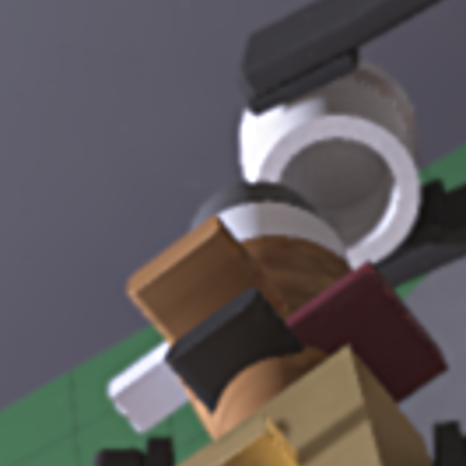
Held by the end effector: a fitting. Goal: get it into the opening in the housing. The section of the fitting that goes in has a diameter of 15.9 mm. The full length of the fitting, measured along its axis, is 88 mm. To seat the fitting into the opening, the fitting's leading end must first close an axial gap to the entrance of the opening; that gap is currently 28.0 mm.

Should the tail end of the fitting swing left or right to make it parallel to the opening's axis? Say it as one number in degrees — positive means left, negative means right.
+3.6

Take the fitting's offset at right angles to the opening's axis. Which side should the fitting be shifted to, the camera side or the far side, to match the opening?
The far side, 6.0 mm.
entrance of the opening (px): x=336, y=195
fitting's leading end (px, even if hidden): x=255, y=238
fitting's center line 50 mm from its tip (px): x=289, y=426
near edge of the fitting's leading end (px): x=250, y=183
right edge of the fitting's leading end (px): x=313, y=233
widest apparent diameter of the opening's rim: 122 px
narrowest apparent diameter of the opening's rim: 113 px
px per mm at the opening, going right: 7.5
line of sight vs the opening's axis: 21.0°
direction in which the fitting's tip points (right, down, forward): [-0.07, -0.44, 0.90]
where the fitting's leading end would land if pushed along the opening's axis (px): x=254, y=157
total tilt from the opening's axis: 3.9°
